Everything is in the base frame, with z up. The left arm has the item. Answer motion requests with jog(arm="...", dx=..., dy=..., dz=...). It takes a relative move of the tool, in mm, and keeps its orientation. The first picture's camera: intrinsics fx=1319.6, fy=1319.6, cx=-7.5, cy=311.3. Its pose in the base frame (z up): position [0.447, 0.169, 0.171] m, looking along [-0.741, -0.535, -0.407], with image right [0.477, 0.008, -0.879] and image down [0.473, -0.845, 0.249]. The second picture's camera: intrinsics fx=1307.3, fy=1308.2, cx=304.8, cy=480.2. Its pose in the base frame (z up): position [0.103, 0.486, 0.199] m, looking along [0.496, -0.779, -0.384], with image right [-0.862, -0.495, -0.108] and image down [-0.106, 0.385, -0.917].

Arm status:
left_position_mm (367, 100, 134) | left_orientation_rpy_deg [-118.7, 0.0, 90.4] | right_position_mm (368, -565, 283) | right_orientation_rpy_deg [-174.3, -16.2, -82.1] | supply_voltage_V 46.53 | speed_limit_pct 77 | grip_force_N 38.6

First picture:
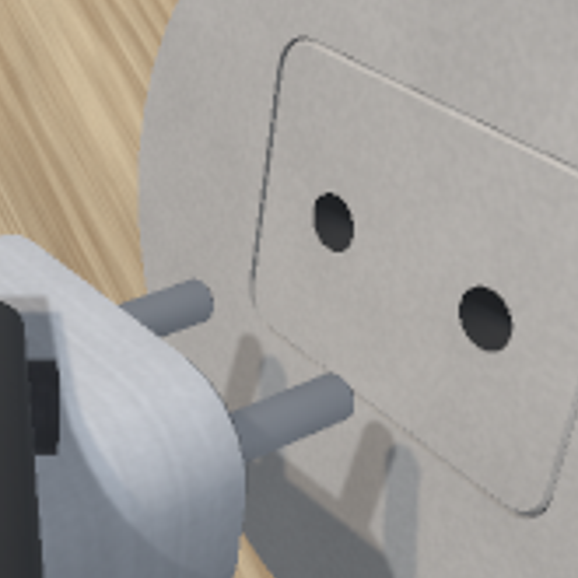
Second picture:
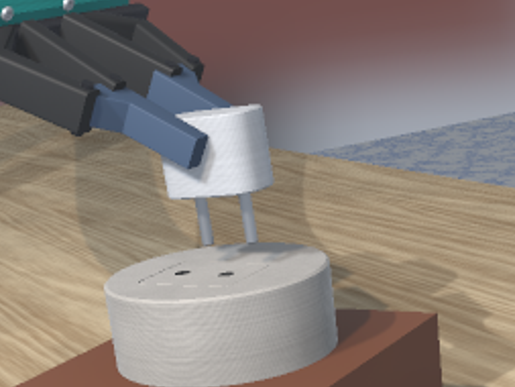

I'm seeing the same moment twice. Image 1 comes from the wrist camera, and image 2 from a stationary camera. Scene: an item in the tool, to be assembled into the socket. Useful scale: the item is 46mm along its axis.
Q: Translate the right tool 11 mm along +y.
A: jog(arm="right", dx=0, dy=11, dz=0)
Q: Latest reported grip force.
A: 38.6 N
